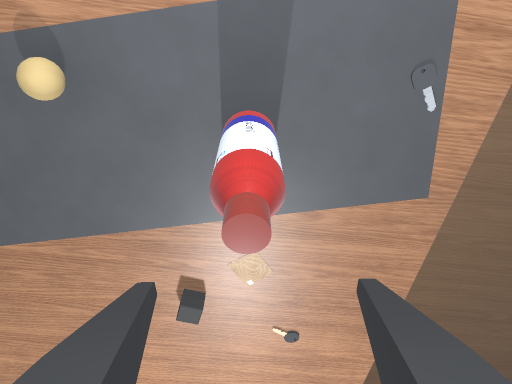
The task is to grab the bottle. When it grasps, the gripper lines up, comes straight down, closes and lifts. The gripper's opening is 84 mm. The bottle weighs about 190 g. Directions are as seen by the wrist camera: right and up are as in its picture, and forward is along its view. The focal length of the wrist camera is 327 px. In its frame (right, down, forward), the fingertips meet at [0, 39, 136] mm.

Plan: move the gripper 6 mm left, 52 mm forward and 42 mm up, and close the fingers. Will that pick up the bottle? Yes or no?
No

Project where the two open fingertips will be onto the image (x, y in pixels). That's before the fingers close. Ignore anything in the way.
[173, 187] and [319, 185]

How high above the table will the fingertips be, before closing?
137 mm

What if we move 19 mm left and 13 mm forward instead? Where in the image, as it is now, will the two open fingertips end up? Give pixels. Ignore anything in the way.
[123, 279] and [306, 276]

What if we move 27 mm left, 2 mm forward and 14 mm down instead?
[93, 321] and [292, 317]
